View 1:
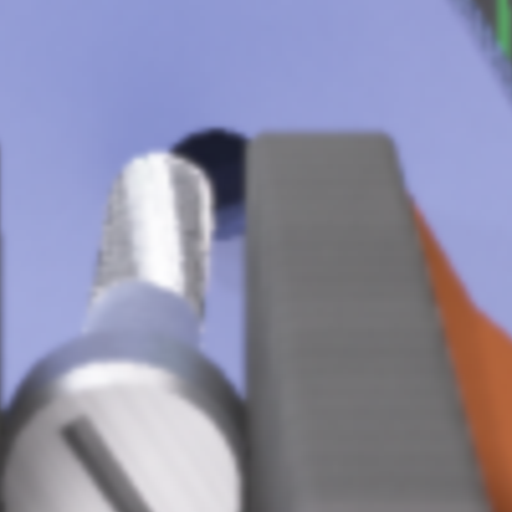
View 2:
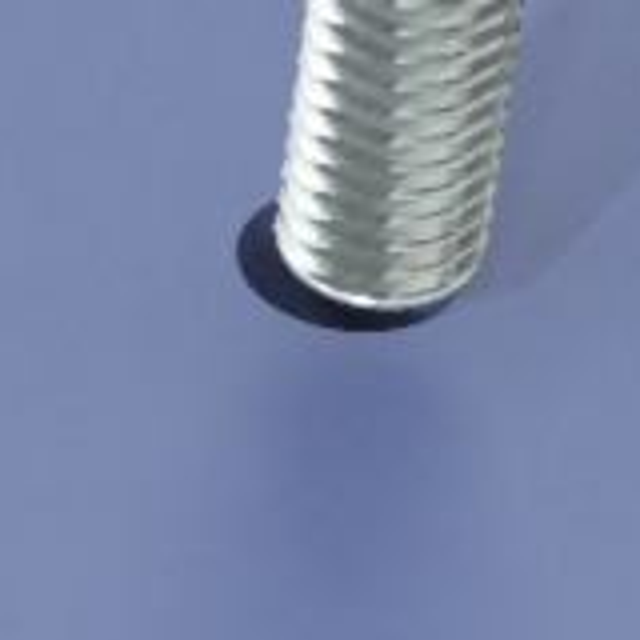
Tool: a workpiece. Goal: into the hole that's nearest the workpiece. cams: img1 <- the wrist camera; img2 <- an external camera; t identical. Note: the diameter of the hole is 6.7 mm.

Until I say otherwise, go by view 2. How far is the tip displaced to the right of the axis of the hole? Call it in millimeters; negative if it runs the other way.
0.7
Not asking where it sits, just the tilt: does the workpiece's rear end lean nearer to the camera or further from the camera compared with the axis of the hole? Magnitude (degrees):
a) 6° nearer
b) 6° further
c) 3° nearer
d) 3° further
c
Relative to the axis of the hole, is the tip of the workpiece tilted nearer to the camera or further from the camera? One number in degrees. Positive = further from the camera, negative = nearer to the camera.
3
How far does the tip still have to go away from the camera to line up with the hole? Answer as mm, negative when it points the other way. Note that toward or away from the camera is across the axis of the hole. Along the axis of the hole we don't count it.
3.1
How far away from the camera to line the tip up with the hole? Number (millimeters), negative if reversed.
3.1
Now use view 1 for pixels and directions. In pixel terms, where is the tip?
[160, 203]
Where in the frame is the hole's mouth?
[215, 185]
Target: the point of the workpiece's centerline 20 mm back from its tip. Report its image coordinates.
[145, 314]
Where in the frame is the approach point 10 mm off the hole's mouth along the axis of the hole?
[220, 235]
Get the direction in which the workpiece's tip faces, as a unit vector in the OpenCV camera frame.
[0.05, -0.34, 0.94]
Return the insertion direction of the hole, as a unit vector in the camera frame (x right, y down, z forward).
[0.00, -0.34, 0.94]
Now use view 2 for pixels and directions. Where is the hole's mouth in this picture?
[352, 258]
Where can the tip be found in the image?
[378, 245]
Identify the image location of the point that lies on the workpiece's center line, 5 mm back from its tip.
[398, 109]
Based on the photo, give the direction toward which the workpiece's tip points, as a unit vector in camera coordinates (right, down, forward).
[-0.02, 0.68, 0.73]
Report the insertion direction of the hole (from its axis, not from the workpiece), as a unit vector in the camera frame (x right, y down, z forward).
[-0.02, 0.72, 0.70]
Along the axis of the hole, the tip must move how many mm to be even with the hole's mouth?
3.0 mm
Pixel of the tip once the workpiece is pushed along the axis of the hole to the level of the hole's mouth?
[367, 328]
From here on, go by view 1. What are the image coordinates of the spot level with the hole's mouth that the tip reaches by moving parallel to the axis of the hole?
[160, 189]
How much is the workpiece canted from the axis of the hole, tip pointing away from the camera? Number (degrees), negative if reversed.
0
